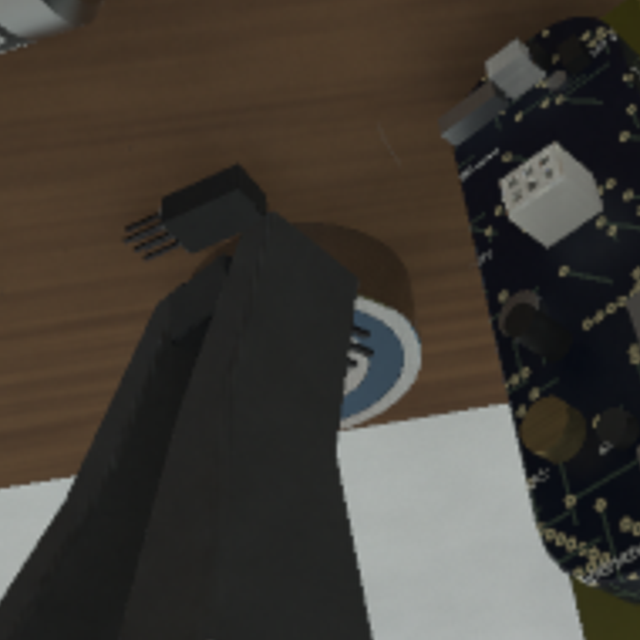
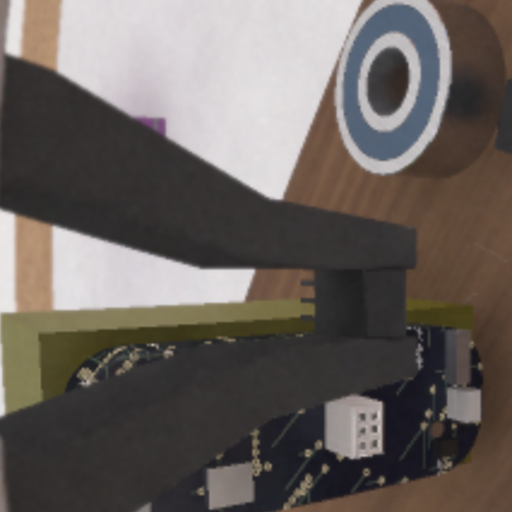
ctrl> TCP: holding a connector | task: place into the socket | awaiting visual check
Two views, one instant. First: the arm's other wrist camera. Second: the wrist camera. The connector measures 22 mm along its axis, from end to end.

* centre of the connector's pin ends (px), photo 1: (354, 355)
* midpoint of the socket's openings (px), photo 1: (529, 178)
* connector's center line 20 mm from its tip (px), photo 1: (213, 304)
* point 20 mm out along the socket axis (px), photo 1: (422, 92)
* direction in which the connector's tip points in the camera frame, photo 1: [0.60, 0.37, 0.71]
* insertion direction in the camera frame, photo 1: [0.59, 0.48, 0.65]
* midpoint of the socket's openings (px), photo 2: (369, 430)
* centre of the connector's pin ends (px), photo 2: (310, 300)
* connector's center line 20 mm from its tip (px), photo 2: (377, 303)
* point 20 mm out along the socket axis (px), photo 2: (446, 455)
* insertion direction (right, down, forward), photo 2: [-0.64, -0.04, 0.77]
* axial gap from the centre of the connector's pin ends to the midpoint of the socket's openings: 8 mm
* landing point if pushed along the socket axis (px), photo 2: (281, 296)
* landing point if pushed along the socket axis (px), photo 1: (403, 382)
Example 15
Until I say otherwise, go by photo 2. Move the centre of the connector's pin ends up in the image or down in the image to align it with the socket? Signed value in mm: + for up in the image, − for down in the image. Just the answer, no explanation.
-18
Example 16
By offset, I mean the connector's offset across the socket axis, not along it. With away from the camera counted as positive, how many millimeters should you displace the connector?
23 mm
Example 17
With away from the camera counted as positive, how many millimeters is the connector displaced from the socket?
-23 mm
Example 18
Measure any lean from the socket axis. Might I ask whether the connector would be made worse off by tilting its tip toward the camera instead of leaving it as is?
No
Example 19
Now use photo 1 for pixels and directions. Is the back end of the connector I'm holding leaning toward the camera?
Yes.
